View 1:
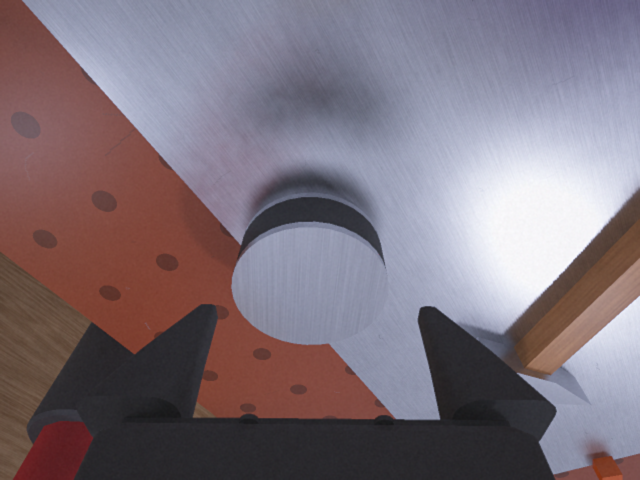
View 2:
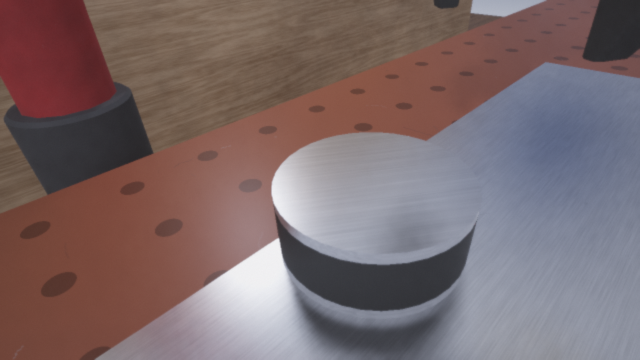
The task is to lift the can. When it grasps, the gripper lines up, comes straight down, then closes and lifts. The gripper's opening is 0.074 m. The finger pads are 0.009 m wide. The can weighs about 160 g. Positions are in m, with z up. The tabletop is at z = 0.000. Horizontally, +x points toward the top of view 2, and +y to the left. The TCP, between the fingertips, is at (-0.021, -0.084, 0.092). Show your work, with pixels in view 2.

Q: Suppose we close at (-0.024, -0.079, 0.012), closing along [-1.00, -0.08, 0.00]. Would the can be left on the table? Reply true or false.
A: Open fingertips: (426, 171) and (490, 279)
Their height above the table: 0.012 m
Way in: clear.
The fingers overlap it by 0.023 m from their tips.
They meet a corner or a slope.
That's too steep for friction to hold.
Answer: true
